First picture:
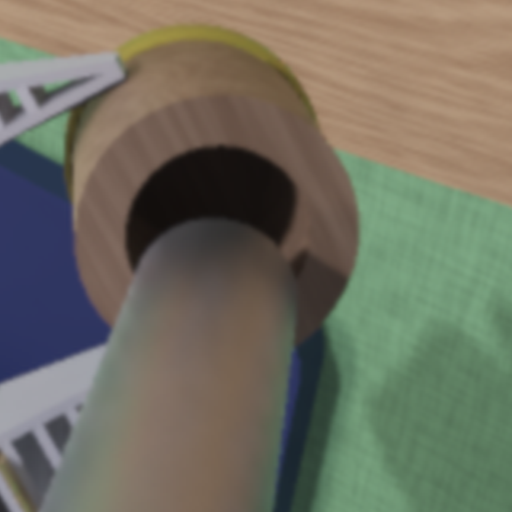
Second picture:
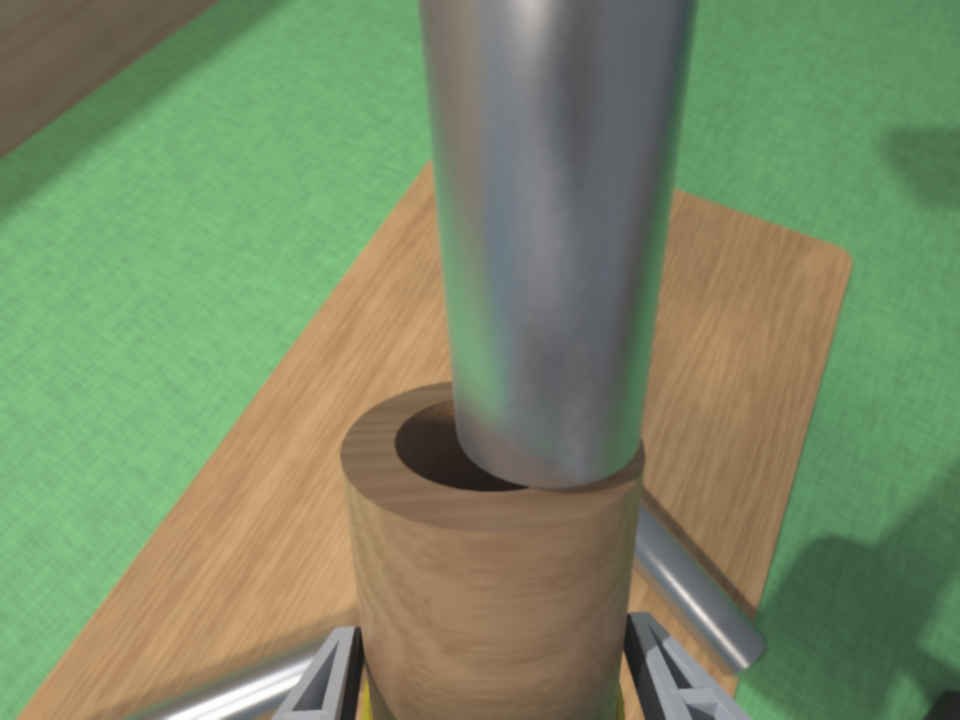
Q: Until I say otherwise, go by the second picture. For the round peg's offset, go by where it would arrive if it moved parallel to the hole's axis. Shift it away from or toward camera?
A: Away
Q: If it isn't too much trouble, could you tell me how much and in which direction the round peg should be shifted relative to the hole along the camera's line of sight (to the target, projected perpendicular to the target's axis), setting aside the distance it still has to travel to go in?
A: 3 mm away from the camera
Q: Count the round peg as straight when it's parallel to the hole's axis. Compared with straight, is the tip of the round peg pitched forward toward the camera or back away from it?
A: The tip is pitched back away from the camera.
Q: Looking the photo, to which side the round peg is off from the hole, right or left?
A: Right
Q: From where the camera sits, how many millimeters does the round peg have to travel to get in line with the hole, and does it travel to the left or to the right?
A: 7 mm, to the left
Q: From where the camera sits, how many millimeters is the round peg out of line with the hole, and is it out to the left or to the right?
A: 7 mm, to the right
